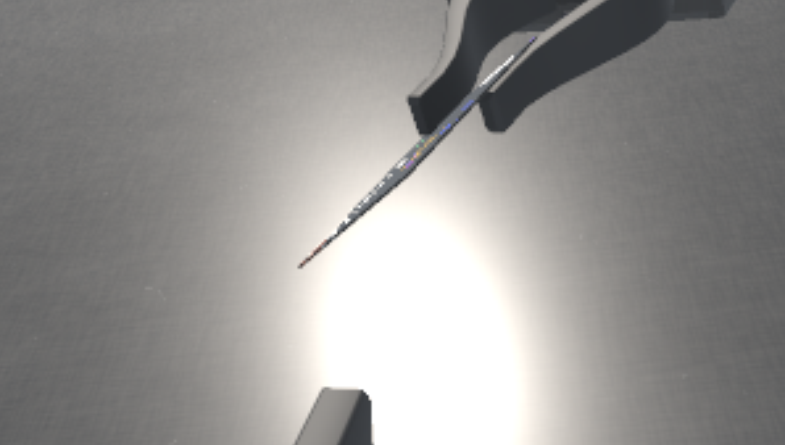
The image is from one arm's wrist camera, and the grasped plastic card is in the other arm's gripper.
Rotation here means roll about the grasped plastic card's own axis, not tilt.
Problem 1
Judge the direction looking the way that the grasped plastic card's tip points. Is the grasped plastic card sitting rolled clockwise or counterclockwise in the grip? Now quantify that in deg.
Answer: Clockwise, 31°
